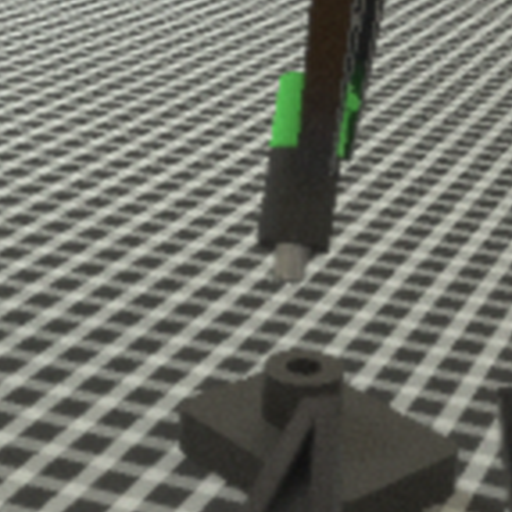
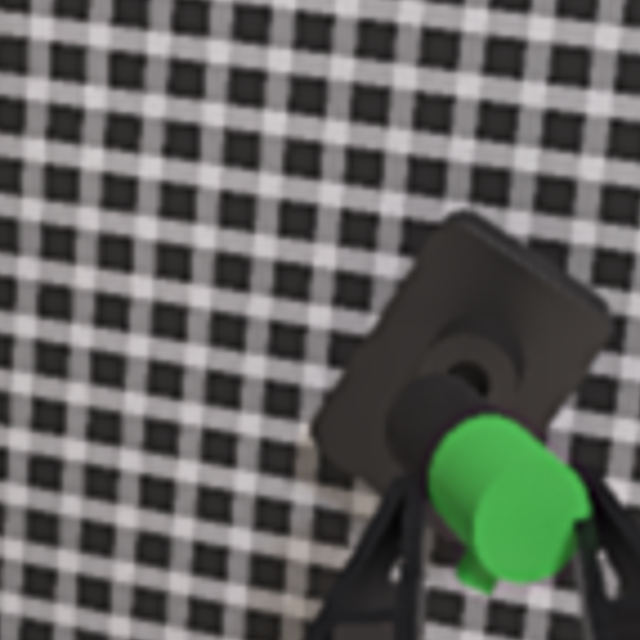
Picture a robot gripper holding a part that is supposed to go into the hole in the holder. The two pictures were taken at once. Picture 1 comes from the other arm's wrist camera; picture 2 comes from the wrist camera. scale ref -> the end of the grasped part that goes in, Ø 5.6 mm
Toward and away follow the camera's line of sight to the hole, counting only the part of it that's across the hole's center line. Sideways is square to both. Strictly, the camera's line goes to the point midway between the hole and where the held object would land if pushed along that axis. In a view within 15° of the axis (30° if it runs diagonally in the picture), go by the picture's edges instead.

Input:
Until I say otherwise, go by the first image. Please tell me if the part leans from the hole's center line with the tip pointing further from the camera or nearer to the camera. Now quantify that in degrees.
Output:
32 deg nearer

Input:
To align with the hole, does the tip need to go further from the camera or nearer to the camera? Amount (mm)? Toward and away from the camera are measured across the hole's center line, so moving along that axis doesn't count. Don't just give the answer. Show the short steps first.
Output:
The first image: tip at (287, 281), hole at (304, 366)
The second image: tip at (417, 409), hole at (467, 383)
Let g be the gap along the axis, d the offset away from the first image's camera, and s the offset to the right in the first image
s ≈ -3.6 mm
In the first image it looks 13.4 mm out along the axis: 0.91 g + 0.42 d = 13.4
In the second image it looks -4.4 mm across the axis (right is positive): 0.8 d + 0.61 s = -4.4
Solving: g = 16.0 mm, d = -2.8 mm
So: 2.8 mm further

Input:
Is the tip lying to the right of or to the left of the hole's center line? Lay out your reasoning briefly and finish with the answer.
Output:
Tip at (287, 281), hole at (304, 366)
Gap along the axis ≈ 16.1 mm
Pushed straight in, it lands at (282, 372)
Its miss has a component of 21.7 px to the left
Scale that way ≈ 5.95 px/mm
Offset = 21.7 / 5.95 = 3.6 mm
So: Left

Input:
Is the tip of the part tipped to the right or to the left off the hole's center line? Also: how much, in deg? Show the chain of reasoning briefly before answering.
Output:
Tip at (287, 281)
10 mm back along its center line: (296, 221)
If it were straight, that would be at (291, 223)
The difference has a component of 4.6 px to the right
At about 6.0 px/mm, that's 4.6 / 6.0 = 0.8 mm
Its tail end leans asin(0.8 / 10) = 5° that way, so its tip points to the left
So: 5 deg left
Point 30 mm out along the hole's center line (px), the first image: (315, 196)
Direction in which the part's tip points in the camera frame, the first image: [-0.12, 0.91, -0.41]
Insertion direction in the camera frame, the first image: [-0.07, 0.99, 0.14]
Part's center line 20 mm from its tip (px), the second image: (478, 468)
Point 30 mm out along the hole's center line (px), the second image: (422, 484)
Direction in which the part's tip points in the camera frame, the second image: [-0.38, -0.07, 0.92]
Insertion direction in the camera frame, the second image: [0.17, -0.14, 0.98]
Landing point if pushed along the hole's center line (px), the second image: (442, 361)

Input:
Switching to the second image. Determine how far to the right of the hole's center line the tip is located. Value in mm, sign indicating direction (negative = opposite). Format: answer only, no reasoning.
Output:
-4.4

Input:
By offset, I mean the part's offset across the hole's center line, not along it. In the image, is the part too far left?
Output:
Yes
